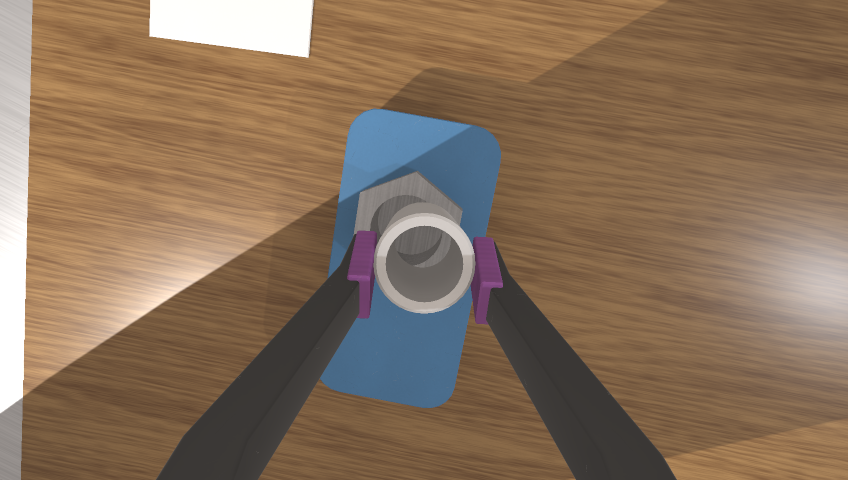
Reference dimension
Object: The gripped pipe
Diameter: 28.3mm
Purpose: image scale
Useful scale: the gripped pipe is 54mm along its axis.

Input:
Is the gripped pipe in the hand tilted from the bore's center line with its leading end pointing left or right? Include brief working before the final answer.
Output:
Leading end at (422, 239)
50 mm back along its center line: (424, 261)
If it were straight, that would be at (411, 274)
The difference has a component of 12.8 px right
At about 3.51 px/mm, that's 12.8 / 3.51 = 3.6 mm
Its back end leans asin(3.6 / 50) = 4° that way, so its leading end points left
Answer: Left
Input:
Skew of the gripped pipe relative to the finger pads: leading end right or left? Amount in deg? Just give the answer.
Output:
Right, 1°
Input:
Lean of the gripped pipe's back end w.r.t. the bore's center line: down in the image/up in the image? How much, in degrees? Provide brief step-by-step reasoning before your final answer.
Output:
Leading end at (422, 239)
50 mm back along its center line: (424, 261)
If it were straight, that would be at (411, 274)
The difference has a component of 12.9 px up in the image
At about 3.41 px/mm, that's 12.9 / 3.41 = 3.8 mm
Its back end leans asin(3.8 / 50) = 4° that way, so its leading end points down in the image
Answer: Up, 4°
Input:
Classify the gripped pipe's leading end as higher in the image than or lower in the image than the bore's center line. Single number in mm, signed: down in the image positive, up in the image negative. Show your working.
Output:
Leading end at (422, 239), bore at (406, 231)
Gap along the axis ≈ 7.6 mm
Pushed straight in, it lands at (423, 235)
Its miss has a component of 4.4 px down in the image
Scale that way ≈ 2.5 px/mm
Offset = 4.4 / 2.5 = 1.8 mm
Answer: 1.8
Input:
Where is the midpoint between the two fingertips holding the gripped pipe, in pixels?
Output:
(423, 253)
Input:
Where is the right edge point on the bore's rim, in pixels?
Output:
(442, 231)
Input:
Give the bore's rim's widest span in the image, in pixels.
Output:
72 px
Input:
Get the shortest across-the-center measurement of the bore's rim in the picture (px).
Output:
70 px
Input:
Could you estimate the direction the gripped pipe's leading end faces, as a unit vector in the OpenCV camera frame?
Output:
[-0.01, -0.13, 0.99]
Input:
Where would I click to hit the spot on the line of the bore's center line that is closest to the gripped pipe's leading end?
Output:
(404, 234)
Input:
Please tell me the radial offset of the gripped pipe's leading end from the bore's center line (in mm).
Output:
7.2 mm
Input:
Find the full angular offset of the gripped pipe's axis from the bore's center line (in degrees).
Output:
6°
